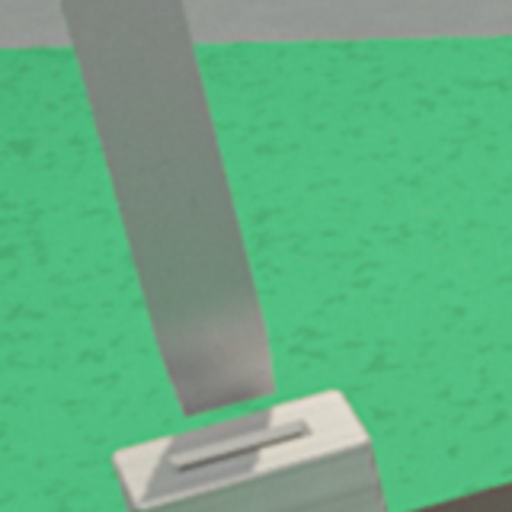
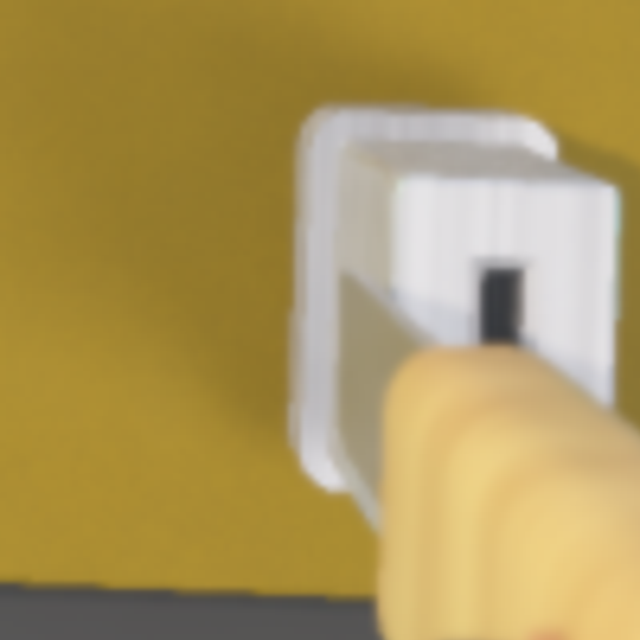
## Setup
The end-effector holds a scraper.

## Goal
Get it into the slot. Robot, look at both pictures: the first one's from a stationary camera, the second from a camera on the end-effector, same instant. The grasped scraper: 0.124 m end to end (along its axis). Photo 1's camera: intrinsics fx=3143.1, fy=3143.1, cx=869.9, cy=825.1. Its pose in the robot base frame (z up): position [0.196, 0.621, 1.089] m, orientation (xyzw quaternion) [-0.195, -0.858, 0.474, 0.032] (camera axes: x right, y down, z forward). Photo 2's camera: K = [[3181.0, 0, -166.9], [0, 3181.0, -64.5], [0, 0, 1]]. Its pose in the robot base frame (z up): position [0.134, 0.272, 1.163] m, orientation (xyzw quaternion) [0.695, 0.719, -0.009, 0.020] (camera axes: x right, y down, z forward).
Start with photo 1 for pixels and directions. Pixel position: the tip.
(229, 404)

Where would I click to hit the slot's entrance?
(239, 446)

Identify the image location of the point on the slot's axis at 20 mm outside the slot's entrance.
(193, 272)

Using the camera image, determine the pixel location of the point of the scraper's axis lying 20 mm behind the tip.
(184, 234)

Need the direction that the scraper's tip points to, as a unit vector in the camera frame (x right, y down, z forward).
[0.13, 0.83, 0.55]

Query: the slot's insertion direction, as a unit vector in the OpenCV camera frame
[0.13, 0.83, 0.55]

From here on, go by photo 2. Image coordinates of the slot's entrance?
(502, 370)

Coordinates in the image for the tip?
(342, 346)

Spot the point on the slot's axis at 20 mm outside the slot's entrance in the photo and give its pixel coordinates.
(557, 420)

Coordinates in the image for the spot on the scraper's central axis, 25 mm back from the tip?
(391, 406)

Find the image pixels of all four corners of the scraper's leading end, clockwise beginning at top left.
(340, 271), (349, 271), (343, 421), (335, 421)

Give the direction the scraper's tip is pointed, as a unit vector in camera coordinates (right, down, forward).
[0.04, -0.02, 1.00]

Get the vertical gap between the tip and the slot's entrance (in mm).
0.2

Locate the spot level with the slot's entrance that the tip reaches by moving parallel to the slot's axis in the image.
(342, 346)

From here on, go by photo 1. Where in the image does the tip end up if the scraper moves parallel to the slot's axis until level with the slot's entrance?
(230, 405)

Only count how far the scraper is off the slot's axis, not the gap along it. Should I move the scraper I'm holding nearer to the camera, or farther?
I should move it nearer.

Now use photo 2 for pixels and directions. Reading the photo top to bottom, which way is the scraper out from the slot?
Toward the top

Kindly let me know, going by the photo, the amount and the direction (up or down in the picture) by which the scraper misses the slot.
Up, 1.6 mm
